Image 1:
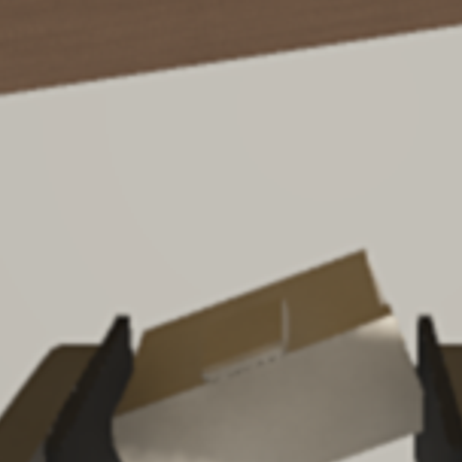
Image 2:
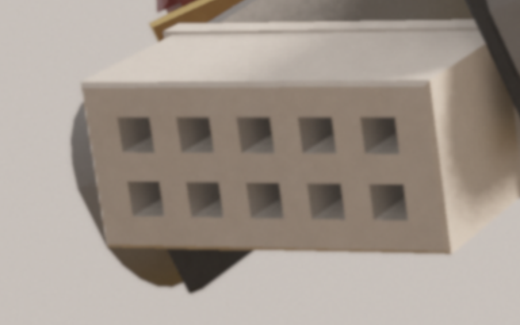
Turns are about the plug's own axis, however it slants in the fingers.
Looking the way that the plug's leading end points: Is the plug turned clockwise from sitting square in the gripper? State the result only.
No
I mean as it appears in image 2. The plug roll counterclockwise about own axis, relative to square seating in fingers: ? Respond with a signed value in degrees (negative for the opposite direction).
-20.3
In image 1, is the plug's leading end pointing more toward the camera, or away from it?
Away
